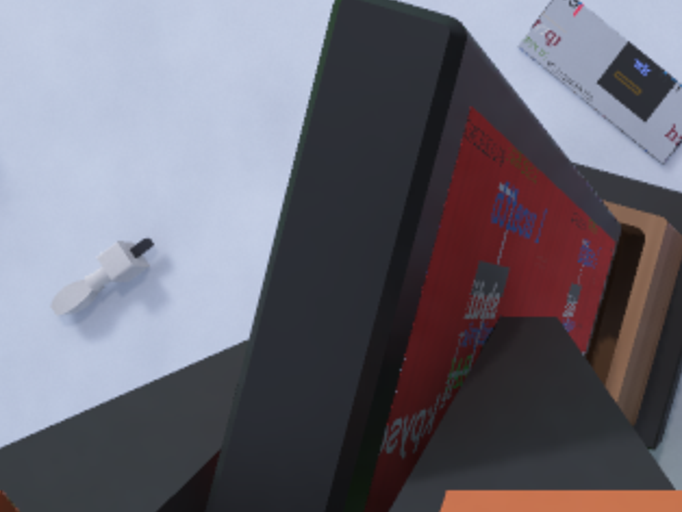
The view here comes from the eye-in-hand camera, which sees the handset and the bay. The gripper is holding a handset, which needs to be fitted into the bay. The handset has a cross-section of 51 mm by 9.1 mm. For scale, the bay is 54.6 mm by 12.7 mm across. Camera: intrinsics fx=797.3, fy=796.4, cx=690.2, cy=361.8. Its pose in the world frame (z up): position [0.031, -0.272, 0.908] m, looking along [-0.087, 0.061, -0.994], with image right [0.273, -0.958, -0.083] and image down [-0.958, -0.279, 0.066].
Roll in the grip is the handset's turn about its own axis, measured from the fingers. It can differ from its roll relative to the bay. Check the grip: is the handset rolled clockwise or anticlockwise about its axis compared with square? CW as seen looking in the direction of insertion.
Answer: clockwise
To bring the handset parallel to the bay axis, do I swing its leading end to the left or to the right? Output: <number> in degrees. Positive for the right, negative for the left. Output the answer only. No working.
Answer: 5
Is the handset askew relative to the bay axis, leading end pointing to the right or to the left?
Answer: left
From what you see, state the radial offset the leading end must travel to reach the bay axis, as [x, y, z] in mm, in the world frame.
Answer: [-0.2, 0.4, 0.0]
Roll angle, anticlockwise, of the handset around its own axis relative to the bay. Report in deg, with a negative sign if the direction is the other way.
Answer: 0
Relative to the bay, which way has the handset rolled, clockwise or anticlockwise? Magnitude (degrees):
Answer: 0°
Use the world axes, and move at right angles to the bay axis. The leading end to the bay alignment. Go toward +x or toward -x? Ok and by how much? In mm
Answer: -x, 0.2 mm
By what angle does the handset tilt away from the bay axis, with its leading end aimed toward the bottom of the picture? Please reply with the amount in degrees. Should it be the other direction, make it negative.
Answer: 0
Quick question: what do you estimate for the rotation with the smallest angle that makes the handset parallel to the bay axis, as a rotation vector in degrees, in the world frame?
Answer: [-4, -2, 0]
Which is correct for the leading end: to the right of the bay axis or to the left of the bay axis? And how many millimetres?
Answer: right, 0.4 mm
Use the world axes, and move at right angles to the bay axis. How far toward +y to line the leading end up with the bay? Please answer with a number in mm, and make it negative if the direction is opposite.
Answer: 0.4
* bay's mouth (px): (594, 329)
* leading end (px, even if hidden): (571, 331)
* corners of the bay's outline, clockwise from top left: (599, 216), (648, 230), (590, 439), (542, 425)
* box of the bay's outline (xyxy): [542, 216, 648, 439]
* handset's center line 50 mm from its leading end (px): (523, 339)
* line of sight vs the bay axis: 12°
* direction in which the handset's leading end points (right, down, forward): [0.00, -0.06, 1.00]
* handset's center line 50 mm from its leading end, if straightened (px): (497, 341)
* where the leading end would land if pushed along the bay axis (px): (596, 328)
